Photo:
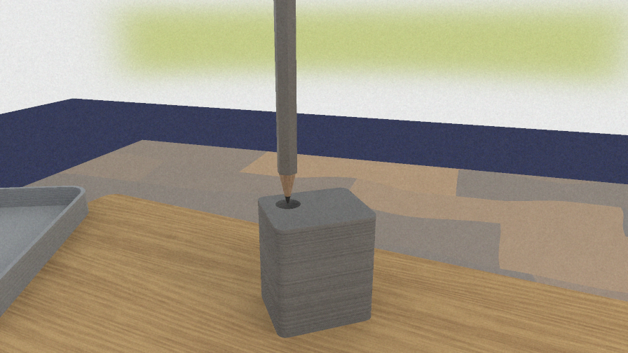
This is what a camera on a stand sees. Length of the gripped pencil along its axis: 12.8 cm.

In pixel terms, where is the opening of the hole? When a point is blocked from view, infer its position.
(288, 203)

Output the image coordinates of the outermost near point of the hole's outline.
(288, 208)

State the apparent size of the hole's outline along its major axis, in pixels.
25 px

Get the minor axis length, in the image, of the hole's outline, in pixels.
10 px

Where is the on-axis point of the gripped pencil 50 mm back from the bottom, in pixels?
(285, 82)

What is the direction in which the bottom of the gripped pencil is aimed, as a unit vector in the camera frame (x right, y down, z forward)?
[0.00, 0.94, 0.34]

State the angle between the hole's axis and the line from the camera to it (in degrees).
67°

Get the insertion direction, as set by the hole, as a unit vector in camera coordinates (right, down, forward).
[0.00, 0.95, 0.33]

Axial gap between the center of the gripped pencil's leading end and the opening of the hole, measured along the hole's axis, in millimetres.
5 mm

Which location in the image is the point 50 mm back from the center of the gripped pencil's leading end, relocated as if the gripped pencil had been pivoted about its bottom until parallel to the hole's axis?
(285, 81)

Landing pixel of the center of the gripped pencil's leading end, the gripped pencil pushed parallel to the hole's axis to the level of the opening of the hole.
(287, 214)

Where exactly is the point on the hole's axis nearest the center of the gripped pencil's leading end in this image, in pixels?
(287, 193)

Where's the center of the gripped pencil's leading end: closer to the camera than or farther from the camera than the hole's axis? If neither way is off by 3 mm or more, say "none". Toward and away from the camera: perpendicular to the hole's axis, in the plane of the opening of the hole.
Closer

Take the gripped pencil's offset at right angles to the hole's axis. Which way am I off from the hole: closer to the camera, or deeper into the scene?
Closer to the camera.
